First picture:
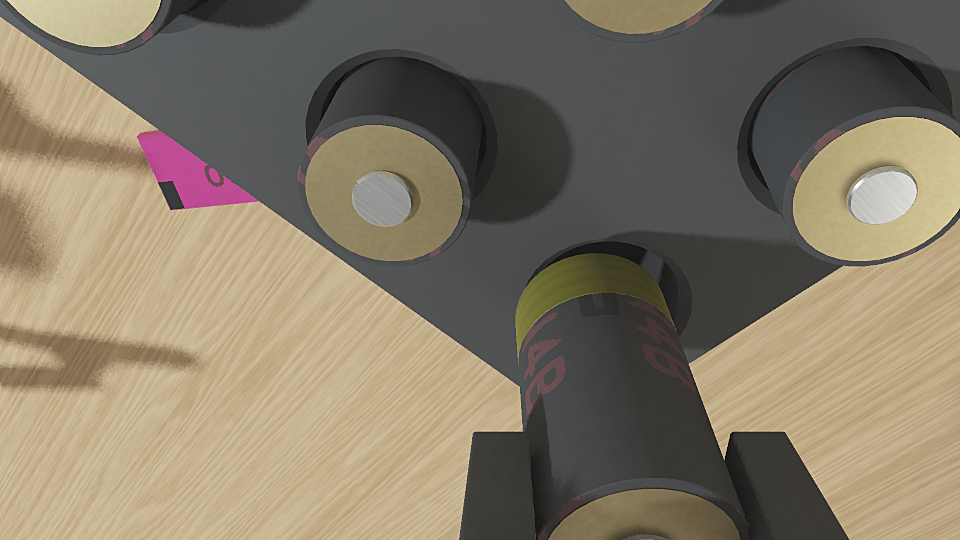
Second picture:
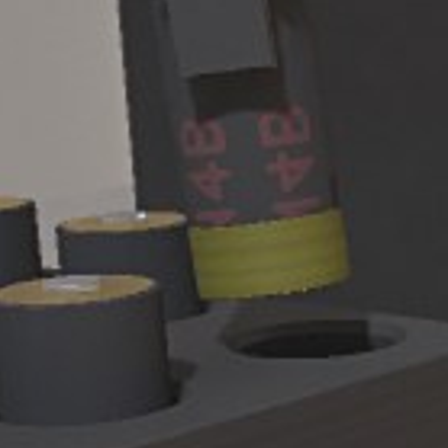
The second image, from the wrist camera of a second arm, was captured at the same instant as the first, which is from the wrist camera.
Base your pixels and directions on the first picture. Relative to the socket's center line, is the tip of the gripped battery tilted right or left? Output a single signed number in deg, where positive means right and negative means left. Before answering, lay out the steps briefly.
Tip at (589, 316)
30 mm back along its center line: (615, 438)
If it were straight, that would be at (599, 451)
The difference has a component of 17.3 px right
At about 7.12 px/mm, that's 17.3 / 7.12 = 2.4 mm
Its rear end leans asin(2.4 / 30) = 5° that way, so its tip points left
So: -5
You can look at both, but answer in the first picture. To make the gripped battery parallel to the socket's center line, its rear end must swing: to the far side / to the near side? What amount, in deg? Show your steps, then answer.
If it were straight, the gripped battery would be seen about 40° from end-on
It's seen about 36° from end-on
Its rear end leans 40 - 36 = 4° to the near side, so its tip points to the far side
So: Far side, 4 deg
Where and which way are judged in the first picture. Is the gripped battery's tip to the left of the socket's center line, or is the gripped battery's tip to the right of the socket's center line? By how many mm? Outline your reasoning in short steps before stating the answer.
Tip at (589, 316), socket at (605, 308)
Gap along the axis ≈ 10.1 mm
Pushed straight in, it lands at (587, 281)
Its miss has a component of 16.2 px left
Scale that way ≈ 5.4 px/mm
Offset = 16.2 / 5.4 = 3.0 mm
So: Left, 3.0 mm
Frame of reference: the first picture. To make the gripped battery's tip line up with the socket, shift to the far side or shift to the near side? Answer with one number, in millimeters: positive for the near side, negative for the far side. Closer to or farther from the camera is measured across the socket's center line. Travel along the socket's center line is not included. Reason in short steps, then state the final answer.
The first picture: tip at (589, 316), socket at (605, 308)
The second picture: tip at (275, 287), socket at (316, 338)
Let g be the gap along the axis, d the offset away from the first picture's camera, and s the offset to the right in the first picture
s ≈ -3.0 mm
In the first picture it looks 1.1 mm out along the axis: 0.64 g + 0.77 d + 0.01 s = 1.1
In the second picture it looks 9.1 mm out along the axis: 0.98 g + 0.02 d + 0.21 s = 9.1
Solving: g = 10.1 mm, d = -6.9 mm
So: -6.9
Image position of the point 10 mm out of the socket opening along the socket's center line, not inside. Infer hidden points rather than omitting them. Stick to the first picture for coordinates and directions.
(609, 343)
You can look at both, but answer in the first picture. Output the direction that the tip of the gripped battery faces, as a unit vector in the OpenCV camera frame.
[0.00, -0.52, 0.85]
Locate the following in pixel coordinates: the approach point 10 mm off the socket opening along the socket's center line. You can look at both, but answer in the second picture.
(313, 282)
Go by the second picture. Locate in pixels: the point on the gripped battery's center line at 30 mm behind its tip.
(247, 112)
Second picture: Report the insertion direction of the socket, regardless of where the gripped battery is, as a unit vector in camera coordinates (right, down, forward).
[0.03, 0.97, 0.26]
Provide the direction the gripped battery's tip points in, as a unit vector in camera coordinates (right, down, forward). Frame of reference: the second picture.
[0.13, 0.97, 0.20]
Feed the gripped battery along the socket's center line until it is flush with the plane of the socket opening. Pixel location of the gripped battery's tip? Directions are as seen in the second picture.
(279, 344)
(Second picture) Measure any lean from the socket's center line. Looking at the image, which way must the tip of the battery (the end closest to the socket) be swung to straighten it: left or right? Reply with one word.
left
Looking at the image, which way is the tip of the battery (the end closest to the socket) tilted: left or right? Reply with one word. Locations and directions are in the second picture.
right
